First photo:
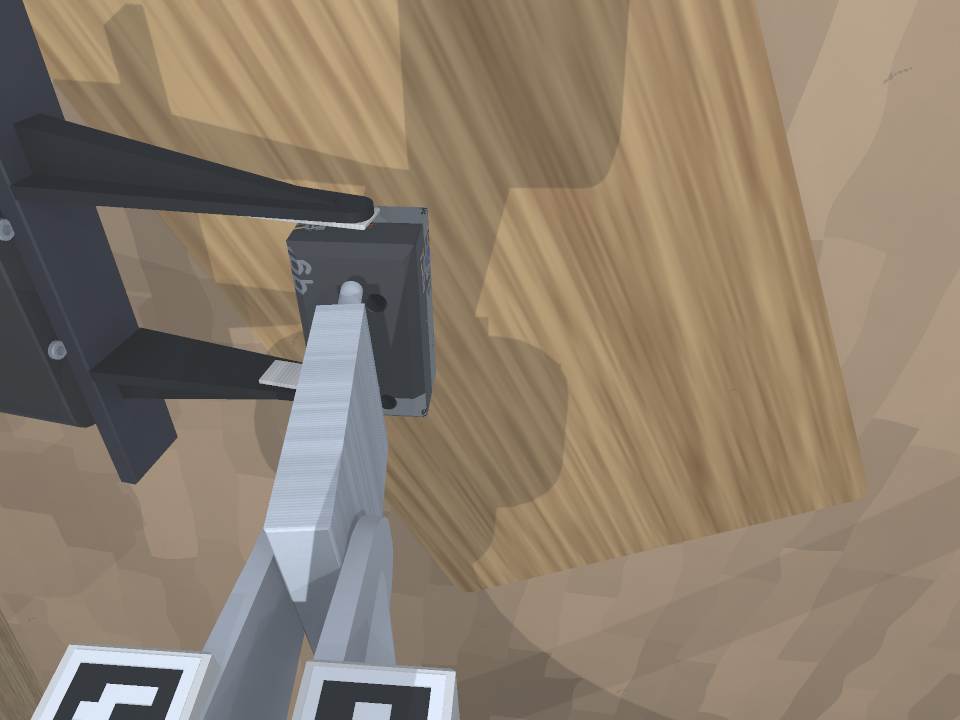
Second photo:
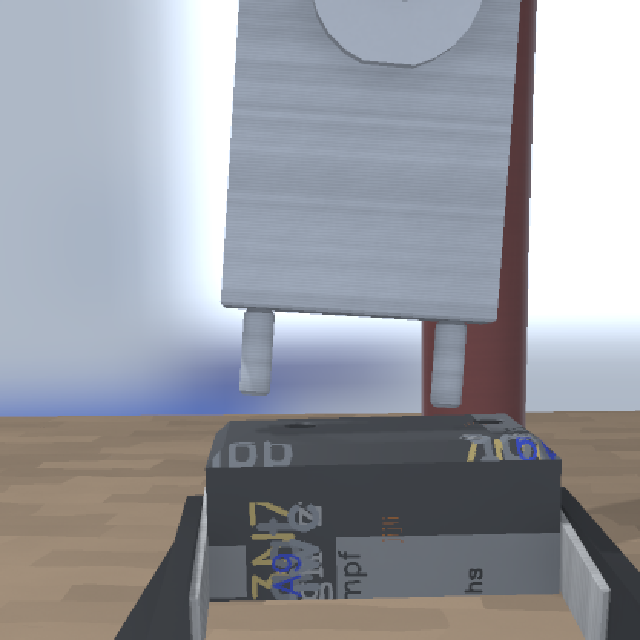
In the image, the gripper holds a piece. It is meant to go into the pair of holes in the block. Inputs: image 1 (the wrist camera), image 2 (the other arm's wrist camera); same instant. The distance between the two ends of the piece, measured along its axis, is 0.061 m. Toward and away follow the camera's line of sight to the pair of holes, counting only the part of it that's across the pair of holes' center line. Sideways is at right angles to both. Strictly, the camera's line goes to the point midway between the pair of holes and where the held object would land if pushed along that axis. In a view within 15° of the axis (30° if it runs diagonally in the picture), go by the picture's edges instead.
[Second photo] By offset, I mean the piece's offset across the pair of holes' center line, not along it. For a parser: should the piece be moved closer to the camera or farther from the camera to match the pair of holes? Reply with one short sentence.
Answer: It should be moved farther from the camera.
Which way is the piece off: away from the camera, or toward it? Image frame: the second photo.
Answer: toward
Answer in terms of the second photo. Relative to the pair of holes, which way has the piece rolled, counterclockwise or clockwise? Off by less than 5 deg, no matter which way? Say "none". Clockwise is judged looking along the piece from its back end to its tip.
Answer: none
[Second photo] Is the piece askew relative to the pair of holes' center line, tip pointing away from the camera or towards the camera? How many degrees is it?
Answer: Towards, 6 deg
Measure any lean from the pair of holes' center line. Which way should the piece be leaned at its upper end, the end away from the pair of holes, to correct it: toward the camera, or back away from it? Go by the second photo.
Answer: Toward the camera
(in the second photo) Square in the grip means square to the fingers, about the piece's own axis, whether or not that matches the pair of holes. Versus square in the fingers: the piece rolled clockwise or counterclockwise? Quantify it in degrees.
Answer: Counterclockwise, 1 deg
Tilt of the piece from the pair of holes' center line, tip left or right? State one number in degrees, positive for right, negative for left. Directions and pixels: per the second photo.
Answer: -5
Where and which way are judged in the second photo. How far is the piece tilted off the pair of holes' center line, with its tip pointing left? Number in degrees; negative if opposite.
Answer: 5
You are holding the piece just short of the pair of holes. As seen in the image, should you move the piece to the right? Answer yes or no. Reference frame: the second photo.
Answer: Yes
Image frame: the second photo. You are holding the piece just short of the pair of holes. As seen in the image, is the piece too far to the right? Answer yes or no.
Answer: No
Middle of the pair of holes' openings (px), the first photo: [381, 355]
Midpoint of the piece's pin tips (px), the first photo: [361, 340]
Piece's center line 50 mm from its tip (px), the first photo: [331, 542]
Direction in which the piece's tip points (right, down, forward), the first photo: [-0.03, -0.66, 0.75]
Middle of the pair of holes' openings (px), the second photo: [394, 423]
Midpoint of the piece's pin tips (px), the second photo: [349, 401]
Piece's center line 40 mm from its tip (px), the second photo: [369, 115]
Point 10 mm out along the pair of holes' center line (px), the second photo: [394, 354]
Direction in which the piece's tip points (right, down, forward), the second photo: [-0.06, 1.00, 0.06]
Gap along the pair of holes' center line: 3.8 mm
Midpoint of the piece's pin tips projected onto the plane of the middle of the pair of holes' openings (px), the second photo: [350, 427]
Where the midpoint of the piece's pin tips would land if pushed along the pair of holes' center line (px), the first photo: [365, 330]
